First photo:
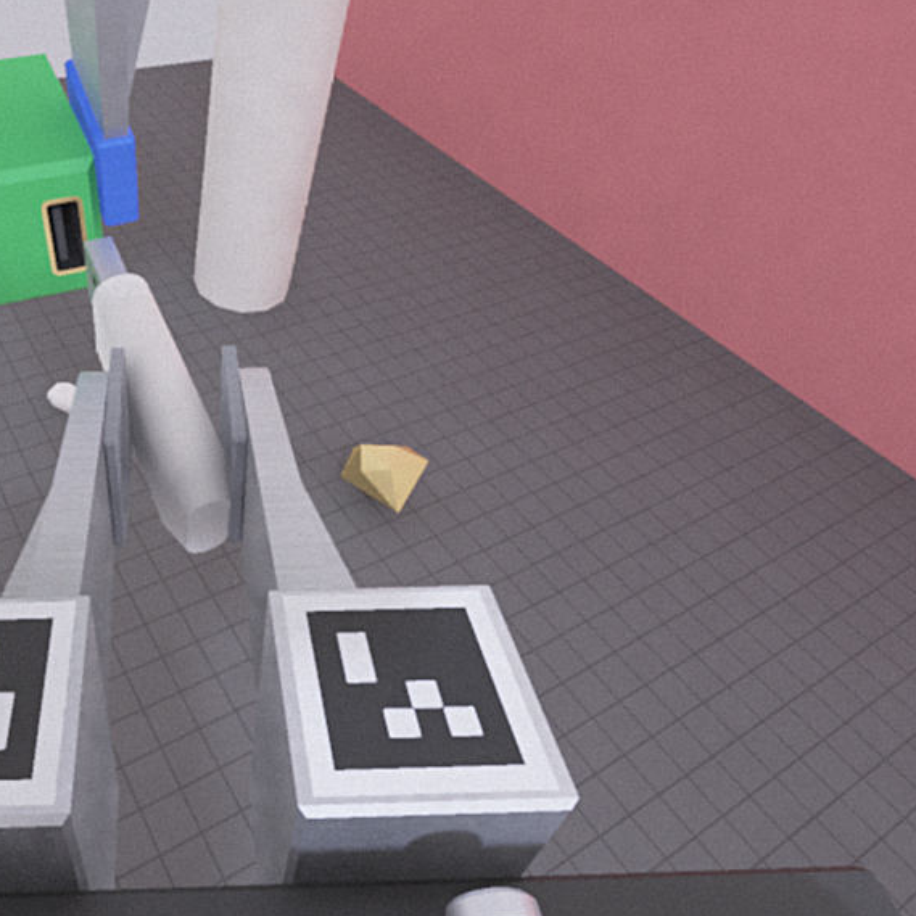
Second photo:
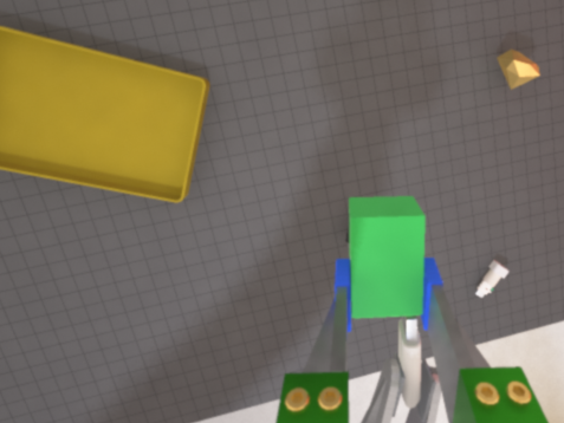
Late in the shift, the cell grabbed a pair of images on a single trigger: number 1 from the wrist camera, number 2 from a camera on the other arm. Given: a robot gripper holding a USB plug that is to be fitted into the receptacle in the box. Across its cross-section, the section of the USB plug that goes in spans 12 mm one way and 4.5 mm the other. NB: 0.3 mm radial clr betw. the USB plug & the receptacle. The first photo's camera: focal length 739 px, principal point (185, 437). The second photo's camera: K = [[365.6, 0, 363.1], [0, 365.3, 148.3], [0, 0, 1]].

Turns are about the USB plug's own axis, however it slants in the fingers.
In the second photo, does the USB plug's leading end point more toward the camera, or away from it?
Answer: toward

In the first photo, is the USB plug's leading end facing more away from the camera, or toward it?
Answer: away

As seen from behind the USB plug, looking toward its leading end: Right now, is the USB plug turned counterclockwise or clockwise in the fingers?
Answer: clockwise
